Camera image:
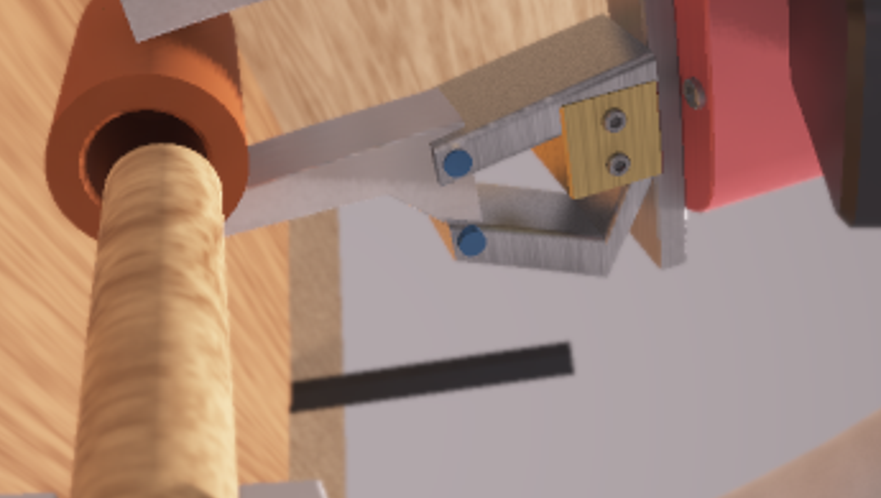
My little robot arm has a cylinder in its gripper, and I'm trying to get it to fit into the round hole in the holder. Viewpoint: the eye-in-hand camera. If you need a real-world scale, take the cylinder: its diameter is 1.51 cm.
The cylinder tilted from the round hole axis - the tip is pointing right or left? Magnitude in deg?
Left, 0.1°
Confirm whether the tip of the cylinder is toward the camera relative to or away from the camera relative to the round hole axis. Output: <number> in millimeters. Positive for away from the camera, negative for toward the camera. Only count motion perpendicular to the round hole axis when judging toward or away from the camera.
-0.3
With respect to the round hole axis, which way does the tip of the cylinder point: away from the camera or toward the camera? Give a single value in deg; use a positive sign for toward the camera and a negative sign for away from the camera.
1.4
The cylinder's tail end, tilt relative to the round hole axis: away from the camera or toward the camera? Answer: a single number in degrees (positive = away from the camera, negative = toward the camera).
1.4
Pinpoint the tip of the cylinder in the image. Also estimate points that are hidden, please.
x=163, y=186
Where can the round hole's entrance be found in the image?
x=146, y=167
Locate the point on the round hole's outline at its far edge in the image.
x=144, y=219
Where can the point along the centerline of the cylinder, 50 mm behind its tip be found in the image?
x=154, y=473
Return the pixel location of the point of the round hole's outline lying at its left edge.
x=85, y=164
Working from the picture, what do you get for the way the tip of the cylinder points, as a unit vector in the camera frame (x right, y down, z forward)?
[-0.05, -0.70, 0.71]
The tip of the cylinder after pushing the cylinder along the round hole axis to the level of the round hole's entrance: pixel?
x=163, y=166
